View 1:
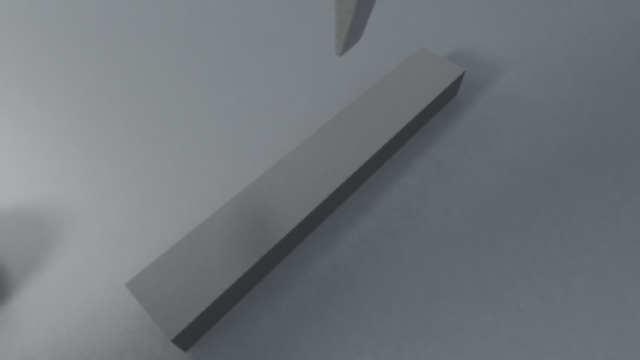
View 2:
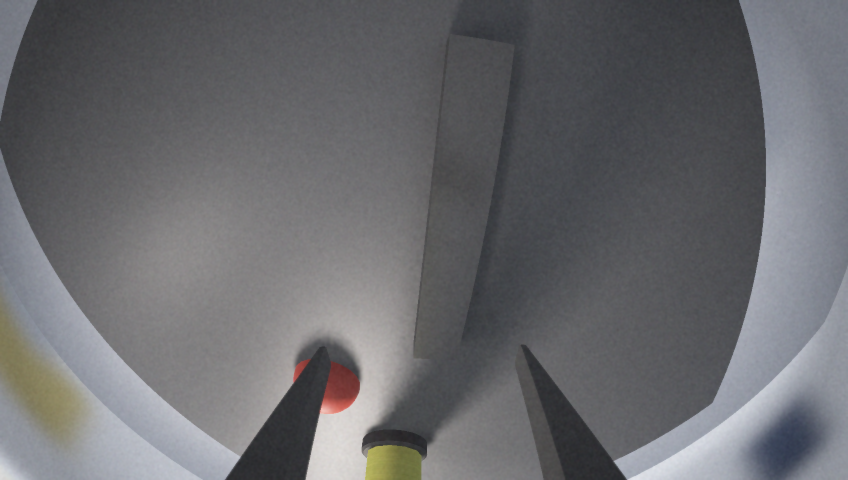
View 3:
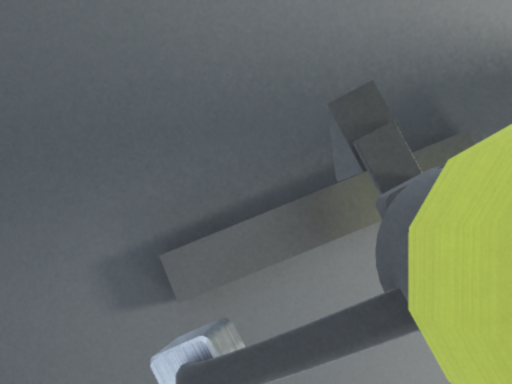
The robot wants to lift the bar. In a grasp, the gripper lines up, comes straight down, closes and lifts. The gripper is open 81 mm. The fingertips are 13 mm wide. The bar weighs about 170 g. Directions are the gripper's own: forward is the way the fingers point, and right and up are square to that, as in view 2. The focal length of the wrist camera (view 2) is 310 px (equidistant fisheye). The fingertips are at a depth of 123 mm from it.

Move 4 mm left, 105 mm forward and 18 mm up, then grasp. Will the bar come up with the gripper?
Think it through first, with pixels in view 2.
Open fingertips: (355, 219) and (474, 218)
Their height above the table: 7 mm
Way in: a finger hits the bar at (479, 220).
Answer: No.

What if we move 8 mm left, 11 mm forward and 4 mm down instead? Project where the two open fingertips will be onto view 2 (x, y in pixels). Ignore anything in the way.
(320, 343) and (494, 343)

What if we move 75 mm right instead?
(503, 354) and (649, 334)
